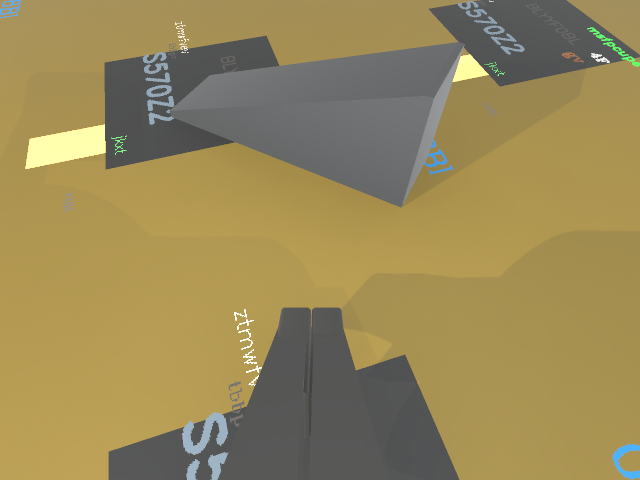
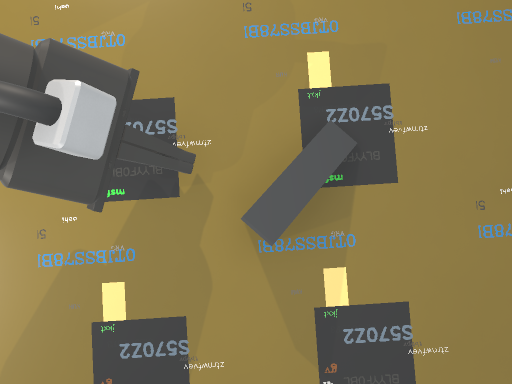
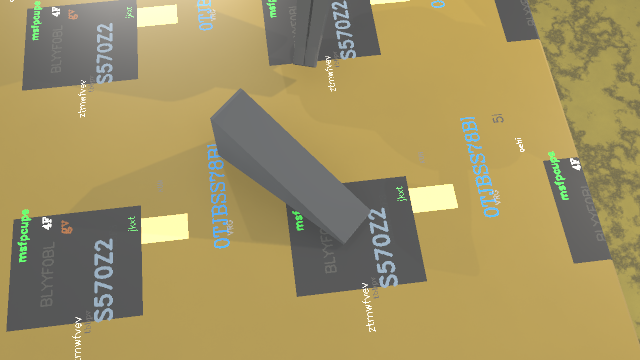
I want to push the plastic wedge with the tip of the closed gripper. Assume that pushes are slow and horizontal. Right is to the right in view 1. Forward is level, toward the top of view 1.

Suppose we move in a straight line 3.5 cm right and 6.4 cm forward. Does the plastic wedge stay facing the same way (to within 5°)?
No.
